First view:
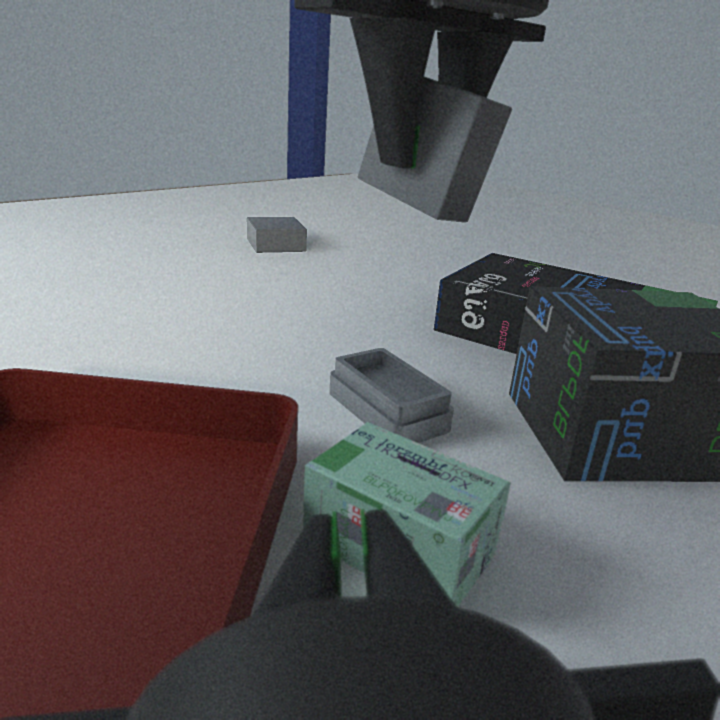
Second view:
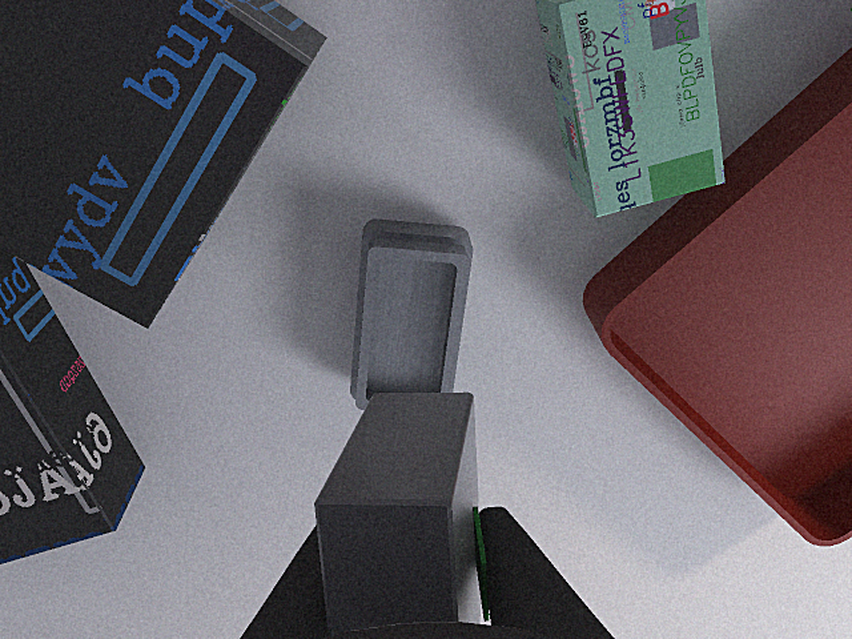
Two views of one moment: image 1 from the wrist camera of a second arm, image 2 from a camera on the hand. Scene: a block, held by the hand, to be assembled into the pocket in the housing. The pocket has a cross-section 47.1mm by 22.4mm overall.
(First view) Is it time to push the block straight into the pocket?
No. Tilt the block's tail end 14 deg left, pivoting on its leading end. Twist it 10 deg clockwise, as seen from its tail end. Move the block 4 mm farther from the camera. Then push it straight in.
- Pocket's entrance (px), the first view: [391, 374]
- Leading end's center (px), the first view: [410, 200]
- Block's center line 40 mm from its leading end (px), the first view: [448, 93]
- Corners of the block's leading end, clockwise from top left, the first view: [358, 178], [388, 183], [466, 222], [436, 219]
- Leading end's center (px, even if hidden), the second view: [429, 495]
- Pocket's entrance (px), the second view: [409, 335]
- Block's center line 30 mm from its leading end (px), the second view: [405, 585]
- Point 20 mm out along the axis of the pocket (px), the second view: [411, 369]
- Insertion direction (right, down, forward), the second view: [-0.04, -0.43, 0.90]
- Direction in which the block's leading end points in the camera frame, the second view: [0.13, -0.27, 0.95]
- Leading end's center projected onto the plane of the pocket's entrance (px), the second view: [416, 325]
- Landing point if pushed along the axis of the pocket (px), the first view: [392, 378]
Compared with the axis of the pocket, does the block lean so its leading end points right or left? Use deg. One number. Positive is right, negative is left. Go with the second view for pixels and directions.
10
